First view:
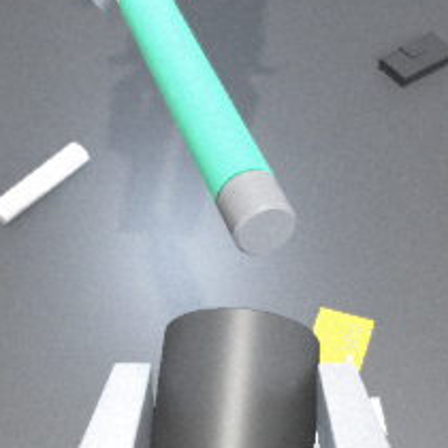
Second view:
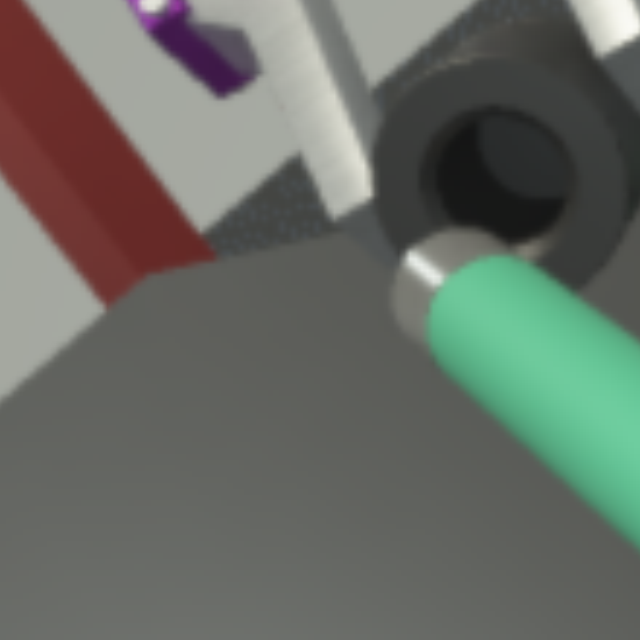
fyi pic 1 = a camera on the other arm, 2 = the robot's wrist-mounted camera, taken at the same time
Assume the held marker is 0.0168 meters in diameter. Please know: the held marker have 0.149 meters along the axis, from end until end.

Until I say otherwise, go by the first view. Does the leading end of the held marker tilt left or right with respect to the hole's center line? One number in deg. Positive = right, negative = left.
24
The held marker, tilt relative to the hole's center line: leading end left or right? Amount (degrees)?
right, 24°
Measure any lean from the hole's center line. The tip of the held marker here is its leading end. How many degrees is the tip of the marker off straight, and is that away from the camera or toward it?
18°, toward the camera
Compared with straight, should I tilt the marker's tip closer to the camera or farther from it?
Farther from the camera.
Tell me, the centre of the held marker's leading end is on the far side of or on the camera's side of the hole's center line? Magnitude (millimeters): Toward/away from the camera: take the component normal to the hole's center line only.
far side, 5.7 mm
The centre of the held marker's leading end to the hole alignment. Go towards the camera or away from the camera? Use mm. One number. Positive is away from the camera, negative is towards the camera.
-5.7
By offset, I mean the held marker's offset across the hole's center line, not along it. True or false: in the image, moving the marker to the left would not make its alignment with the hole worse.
True
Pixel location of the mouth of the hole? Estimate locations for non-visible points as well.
[242, 340]
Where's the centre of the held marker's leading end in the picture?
[266, 232]
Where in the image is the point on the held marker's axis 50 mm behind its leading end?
[205, 117]
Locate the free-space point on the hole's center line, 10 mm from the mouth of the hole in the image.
[246, 300]
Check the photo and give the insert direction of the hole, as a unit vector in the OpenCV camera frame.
[-0.09, 0.92, -0.38]
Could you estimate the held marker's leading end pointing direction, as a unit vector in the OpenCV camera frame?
[0.32, 0.73, -0.60]
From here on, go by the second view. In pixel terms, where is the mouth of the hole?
[499, 185]
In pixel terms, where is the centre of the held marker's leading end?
[456, 292]
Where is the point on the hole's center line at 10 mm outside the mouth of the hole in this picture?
[485, 202]
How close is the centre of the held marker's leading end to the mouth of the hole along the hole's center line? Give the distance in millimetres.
31.8 mm
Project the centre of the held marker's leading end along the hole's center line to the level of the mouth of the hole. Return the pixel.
[504, 233]
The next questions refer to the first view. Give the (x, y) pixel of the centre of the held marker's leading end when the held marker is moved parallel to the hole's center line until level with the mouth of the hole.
[255, 350]
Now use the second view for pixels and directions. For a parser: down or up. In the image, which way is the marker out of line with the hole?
down
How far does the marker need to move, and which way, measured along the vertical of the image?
6.6 mm toward the top
